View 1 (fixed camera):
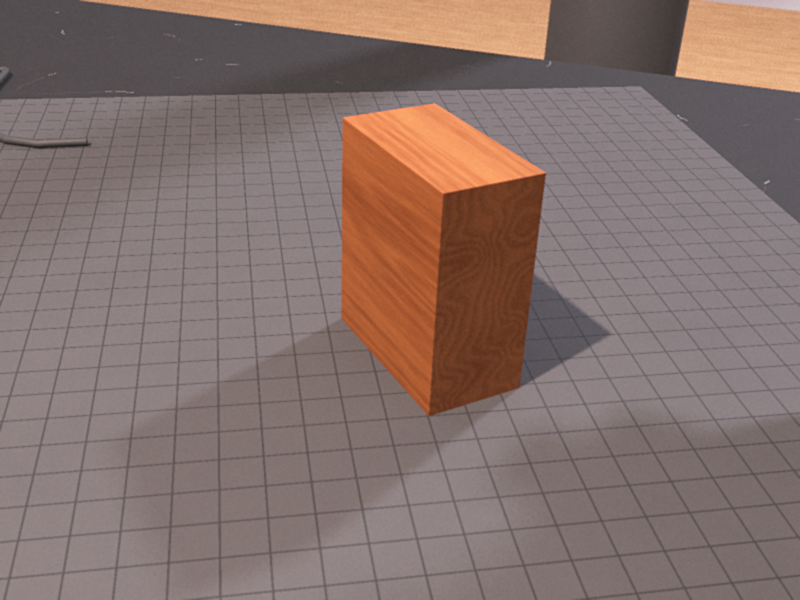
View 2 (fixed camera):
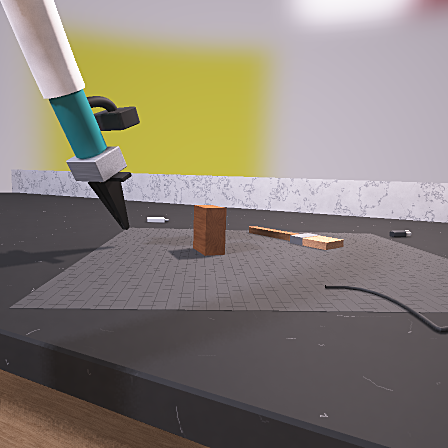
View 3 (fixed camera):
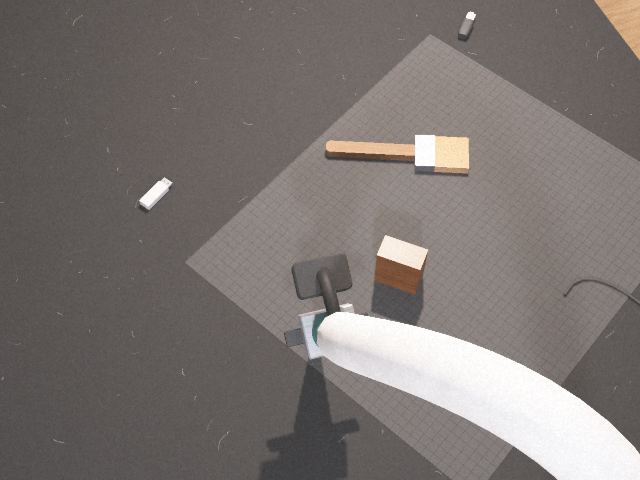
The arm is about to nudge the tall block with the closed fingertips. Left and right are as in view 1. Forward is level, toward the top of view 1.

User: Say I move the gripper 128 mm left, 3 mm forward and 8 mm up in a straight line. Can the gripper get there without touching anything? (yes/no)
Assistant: no
